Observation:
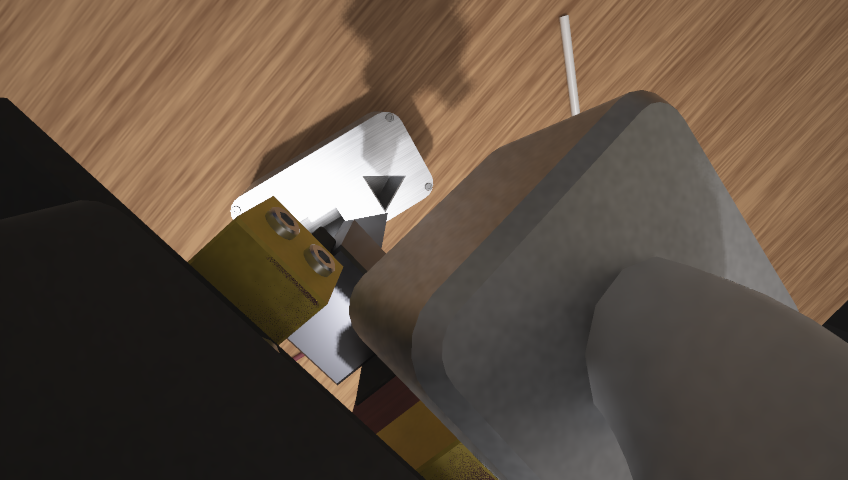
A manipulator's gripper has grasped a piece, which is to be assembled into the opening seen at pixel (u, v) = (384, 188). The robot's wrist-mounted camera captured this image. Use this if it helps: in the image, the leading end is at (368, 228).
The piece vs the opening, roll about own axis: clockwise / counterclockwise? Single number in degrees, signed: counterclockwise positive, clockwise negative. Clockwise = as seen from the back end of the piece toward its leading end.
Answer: 11
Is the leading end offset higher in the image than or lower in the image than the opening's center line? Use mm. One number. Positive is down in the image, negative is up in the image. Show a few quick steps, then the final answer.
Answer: Leading end at (368, 228), opening at (384, 188)
Gap along the axis ≈ 66.4 mm
Pushed straight in, it lands at (359, 201)
Its miss has a component of 11.9 px down in the image
Scale that way ≈ 1.54 px/mm
Offset = 11.9 / 1.54 = 7.7 mm
Final answer: 7.7
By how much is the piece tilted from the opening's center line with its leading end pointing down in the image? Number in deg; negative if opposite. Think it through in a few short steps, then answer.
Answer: Leading end at (368, 228)
50 mm back along its center line: (358, 261)
If it were straight, that would be at (381, 263)
The difference has a component of 3.1 px up in the image
At about 2.48 px/mm, that's 3.1 / 2.48 = 1.2 mm
Its back end leans asin(1.2 / 50) = 1° that way, so its leading end points down in the image
Final answer: 1
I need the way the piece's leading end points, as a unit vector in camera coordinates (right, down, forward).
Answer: [-0.04, -0.27, 0.96]
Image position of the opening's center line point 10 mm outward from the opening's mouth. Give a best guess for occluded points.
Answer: (386, 191)
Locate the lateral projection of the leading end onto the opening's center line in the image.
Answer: (402, 211)
